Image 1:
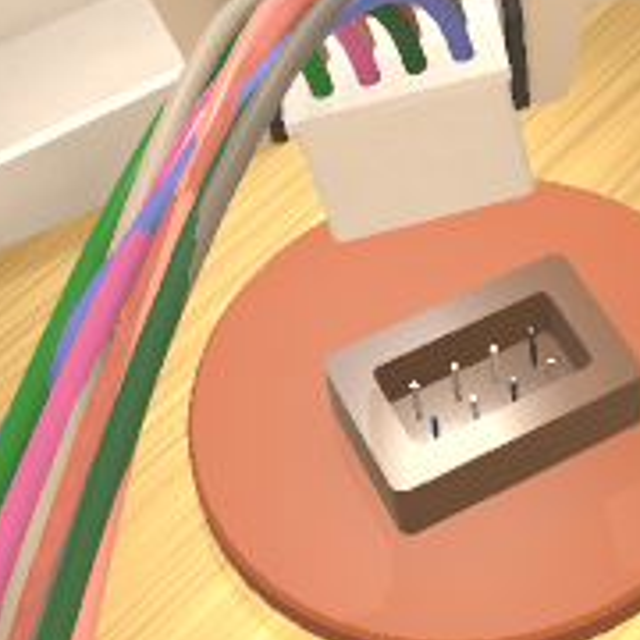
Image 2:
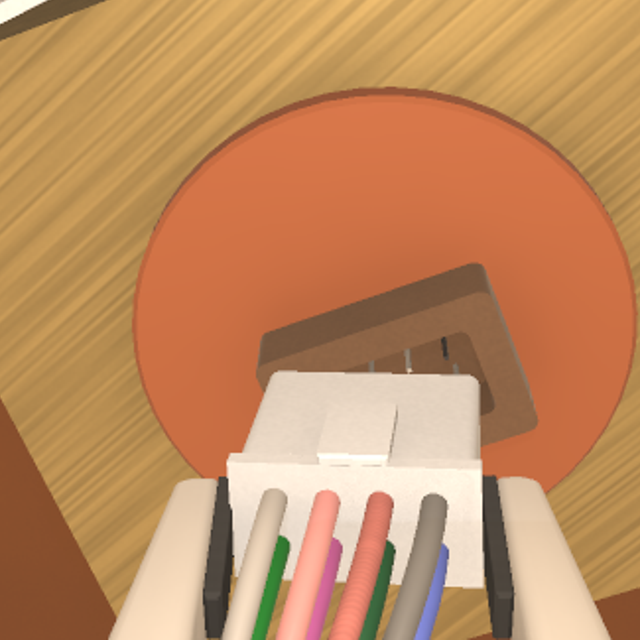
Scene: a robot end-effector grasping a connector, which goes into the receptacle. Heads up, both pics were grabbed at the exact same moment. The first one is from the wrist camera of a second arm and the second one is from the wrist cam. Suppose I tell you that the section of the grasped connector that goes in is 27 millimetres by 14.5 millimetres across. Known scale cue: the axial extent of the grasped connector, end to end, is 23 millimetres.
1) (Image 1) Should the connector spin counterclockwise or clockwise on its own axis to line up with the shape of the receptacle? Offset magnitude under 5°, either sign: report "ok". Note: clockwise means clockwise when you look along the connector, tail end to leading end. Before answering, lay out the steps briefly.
Across its leading end, its midline runs from (329,206) to (528,155)
Matched to the receptacle, that would run from (337,227) to (518,135)
So it's rolled about 18° clockwise
Final answer: counterclockwise
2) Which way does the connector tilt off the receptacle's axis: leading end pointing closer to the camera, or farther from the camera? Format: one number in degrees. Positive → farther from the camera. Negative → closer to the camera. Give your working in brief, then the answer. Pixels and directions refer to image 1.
Leading end at (429,180)
20 mm back along its center line: (395,72)
If it were straight, that would be at (414,73)
The difference has a component of 5.1 px farther from the camera
At about 5.57 px/mm, that's 5.1 / 5.57 = 0.9 mm
Its tail end leans asin(0.9 / 20) = 3° that way, so its leading end points closer to the camera
Final answer: -3
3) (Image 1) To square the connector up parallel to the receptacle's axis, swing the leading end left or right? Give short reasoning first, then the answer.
Leading end at (429,180)
20 mm back along its center line: (395,72)
If it were straight, that would be at (414,73)
The difference has a component of 19.1 px left
At about 7.95 px/mm, that's 19.1 / 7.95 = 2.4 mm
Its tail end leans asin(2.4 / 20) = 7° that way, so its leading end points right
Final answer: left
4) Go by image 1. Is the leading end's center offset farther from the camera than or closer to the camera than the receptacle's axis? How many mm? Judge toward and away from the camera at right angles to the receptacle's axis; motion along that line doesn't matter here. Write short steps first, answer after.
Image 1: leading end at (429,180), receptacle at (482,366)
Image 2: leading end at (375,422), receptacle at (397,398)
Let g be the gap along the axis, d the offset away from image 1's camera, and s the offset to the right in image 1
s ≈ -3.9 mm
In image 1 it looks 24.6 mm out along the axis: 0.61 g + 0.79 d + 0.01 s = 24.6
In image 2 it looks 3.0 mm out along the axis: 0.52 g - 0.85 d + 0.06 s = 3.0
Solving: g = 25.3 mm, d = 11.7 mm
Final answer: farther, 11.7 mm
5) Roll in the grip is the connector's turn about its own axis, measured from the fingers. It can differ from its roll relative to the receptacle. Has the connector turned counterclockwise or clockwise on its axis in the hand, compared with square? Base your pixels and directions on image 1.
counterclockwise
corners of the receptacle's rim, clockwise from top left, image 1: (369,369), (545,288), (596,362), (415,448)
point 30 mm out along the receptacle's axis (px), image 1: (464,220)
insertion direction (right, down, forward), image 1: [0.05, 0.76, 0.64]
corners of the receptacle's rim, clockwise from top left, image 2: (296,385), (466,329), (498,410), (331,464)
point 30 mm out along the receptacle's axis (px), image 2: (406,521)
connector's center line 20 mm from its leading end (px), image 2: (357,511)
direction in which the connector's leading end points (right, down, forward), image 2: [0.13, -0.27, 0.95]
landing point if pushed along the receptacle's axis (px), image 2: (372,329)
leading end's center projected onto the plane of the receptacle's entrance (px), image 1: (445,302)
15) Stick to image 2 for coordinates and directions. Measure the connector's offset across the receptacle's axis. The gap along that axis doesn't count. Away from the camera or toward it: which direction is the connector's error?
Toward the camera.
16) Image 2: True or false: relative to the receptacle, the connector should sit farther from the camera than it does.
True
